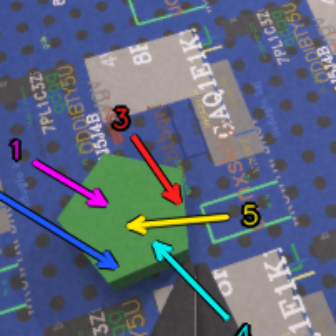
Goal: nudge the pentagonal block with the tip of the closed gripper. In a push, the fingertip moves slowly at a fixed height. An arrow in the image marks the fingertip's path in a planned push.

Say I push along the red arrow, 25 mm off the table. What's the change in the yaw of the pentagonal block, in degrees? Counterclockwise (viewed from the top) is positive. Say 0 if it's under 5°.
-33
